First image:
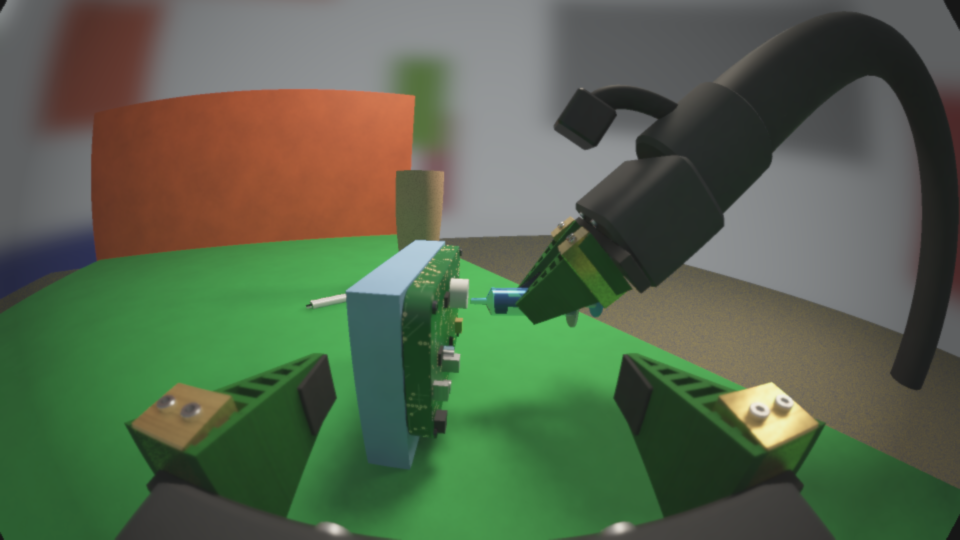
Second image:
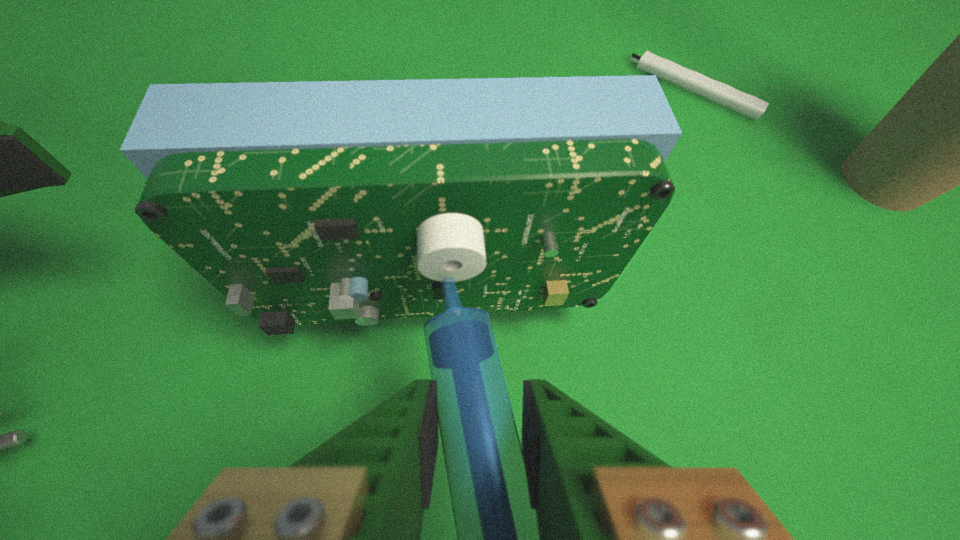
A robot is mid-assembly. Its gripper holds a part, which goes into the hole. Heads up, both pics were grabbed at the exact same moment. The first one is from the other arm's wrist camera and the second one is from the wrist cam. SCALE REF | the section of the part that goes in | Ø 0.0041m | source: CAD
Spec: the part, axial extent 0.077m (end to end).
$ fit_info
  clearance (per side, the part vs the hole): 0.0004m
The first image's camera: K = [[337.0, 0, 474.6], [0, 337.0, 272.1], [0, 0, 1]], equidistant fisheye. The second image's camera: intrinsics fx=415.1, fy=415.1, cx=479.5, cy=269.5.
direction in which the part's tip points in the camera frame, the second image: [-0.21, -0.86, 0.47]
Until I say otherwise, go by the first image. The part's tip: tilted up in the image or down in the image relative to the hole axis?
down
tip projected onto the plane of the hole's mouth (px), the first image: (467, 300)
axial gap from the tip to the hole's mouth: 2 mm
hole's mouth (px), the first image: (467, 294)
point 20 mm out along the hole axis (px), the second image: (457, 344)
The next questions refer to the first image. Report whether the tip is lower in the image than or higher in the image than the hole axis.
lower
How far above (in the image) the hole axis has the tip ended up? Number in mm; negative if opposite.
-4
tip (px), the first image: (470, 301)
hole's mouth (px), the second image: (452, 265)
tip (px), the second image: (447, 280)
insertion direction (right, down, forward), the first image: [-1.00, -0.05, 0.03]
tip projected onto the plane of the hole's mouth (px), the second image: (447, 273)
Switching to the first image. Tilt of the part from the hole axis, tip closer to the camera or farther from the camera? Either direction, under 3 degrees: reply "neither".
closer
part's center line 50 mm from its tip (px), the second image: (494, 507)
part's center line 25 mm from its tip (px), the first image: (514, 301)
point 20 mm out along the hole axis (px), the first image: (503, 296)
